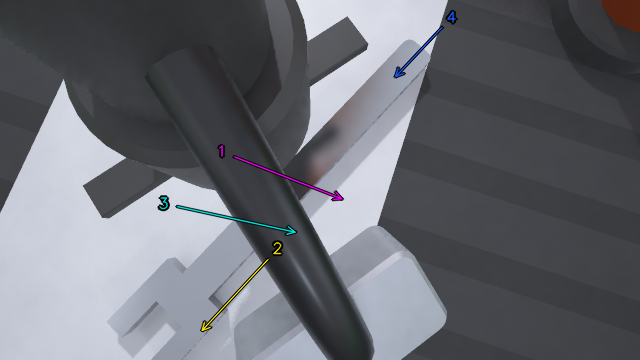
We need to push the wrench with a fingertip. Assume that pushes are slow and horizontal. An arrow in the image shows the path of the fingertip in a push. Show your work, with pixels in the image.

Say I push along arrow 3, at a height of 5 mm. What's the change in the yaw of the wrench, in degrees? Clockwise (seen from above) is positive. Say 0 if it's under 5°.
Center of mass: [274, 203]
Path: [177, 206] to [295, 232]
Looking along the push, its line passes 14 mm right of the center of mass.
Pushing on the right turns it counterclockwise.
Answer: -15
